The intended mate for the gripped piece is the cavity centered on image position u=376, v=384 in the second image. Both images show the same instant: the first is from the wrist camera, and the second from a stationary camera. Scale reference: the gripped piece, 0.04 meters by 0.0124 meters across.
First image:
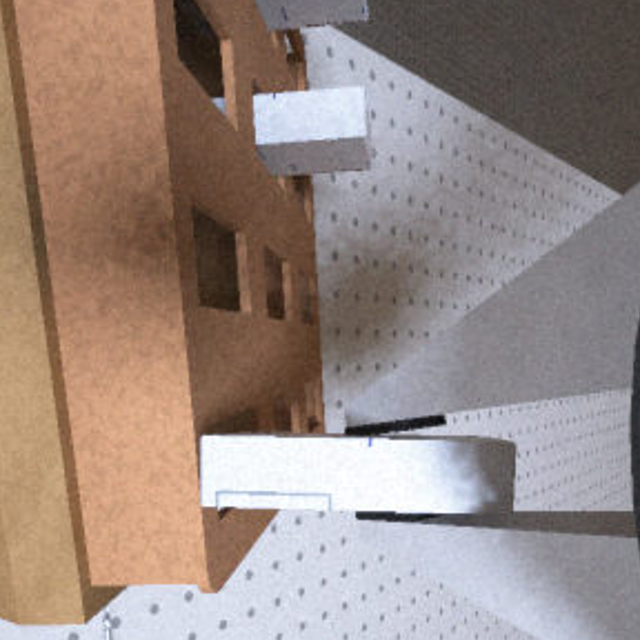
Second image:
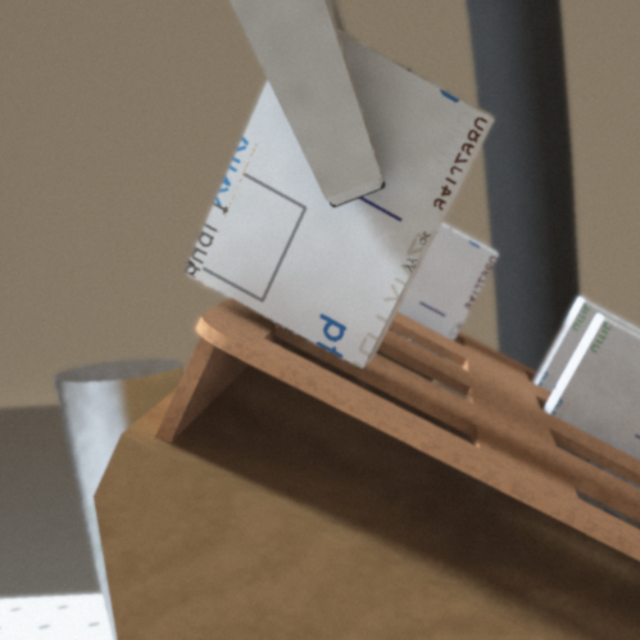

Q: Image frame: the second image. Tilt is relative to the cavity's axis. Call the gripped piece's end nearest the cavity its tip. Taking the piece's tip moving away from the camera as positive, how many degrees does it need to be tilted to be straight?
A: -3.2°
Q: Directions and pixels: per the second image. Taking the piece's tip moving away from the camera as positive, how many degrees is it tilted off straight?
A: 3.2°
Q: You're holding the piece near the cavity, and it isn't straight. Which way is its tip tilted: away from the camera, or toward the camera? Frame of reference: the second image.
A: away
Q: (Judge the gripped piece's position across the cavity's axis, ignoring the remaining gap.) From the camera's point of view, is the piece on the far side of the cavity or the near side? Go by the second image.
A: The far side
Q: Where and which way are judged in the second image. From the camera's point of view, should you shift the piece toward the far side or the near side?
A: The near side
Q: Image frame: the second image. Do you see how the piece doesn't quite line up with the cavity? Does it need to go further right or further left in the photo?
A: It needs to go further right.
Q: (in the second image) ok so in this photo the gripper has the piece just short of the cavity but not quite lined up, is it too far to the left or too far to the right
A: too far to the left
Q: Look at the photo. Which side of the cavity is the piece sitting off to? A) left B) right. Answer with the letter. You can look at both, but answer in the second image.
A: A
